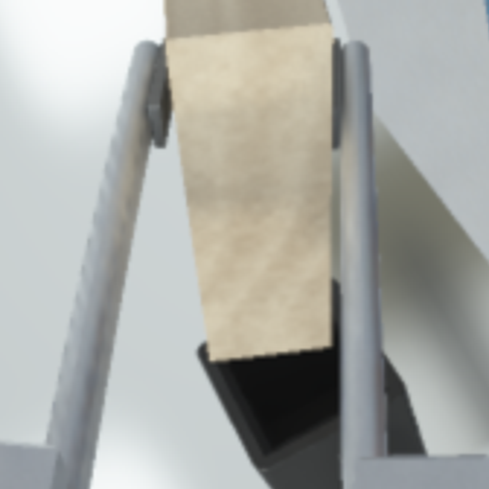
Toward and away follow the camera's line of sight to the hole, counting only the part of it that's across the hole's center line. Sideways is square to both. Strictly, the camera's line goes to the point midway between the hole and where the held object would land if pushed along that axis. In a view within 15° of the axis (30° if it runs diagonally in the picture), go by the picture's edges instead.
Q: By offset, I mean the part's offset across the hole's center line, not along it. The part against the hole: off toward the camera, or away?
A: away
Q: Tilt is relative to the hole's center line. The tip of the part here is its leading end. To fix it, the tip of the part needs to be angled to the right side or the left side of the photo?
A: It needs to be angled to the right side.
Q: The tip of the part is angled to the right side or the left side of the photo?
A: It is angled to the left side.
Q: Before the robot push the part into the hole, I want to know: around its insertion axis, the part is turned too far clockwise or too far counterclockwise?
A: Too far clockwise
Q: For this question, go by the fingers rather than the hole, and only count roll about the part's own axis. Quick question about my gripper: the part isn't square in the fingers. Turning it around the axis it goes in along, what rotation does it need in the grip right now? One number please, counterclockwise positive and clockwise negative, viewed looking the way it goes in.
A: -9.7°
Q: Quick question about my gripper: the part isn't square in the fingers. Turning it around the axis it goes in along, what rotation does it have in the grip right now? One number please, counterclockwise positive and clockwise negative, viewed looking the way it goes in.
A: 9.7°
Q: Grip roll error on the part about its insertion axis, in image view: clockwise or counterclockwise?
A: counterclockwise
